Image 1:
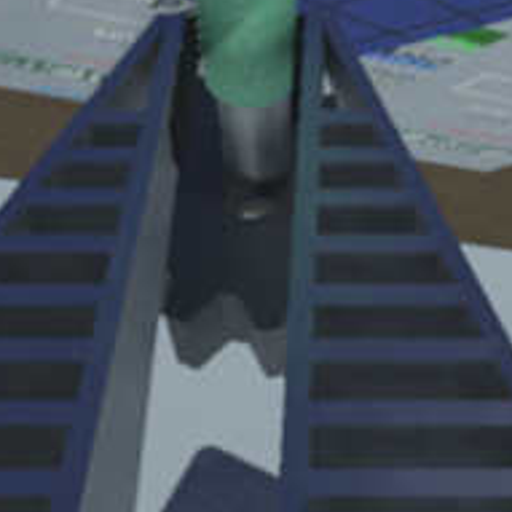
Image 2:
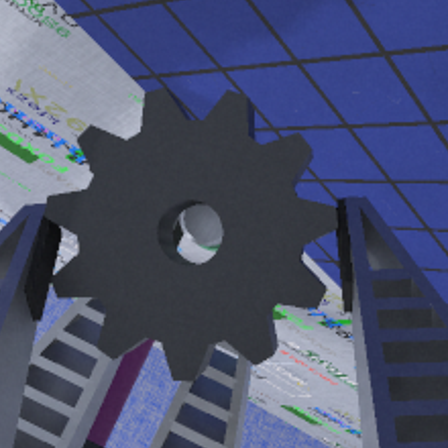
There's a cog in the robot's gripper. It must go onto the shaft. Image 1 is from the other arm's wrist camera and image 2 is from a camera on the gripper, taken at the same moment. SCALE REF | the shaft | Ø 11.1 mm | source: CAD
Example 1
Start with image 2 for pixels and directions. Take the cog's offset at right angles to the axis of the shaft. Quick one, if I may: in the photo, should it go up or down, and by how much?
Up, 3.1 mm
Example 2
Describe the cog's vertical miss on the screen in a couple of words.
Too far down
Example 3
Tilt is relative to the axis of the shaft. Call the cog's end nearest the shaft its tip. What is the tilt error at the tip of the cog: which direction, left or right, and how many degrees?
Right, 2°
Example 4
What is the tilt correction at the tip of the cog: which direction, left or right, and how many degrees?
Left, 2°
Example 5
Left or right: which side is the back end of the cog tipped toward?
Left
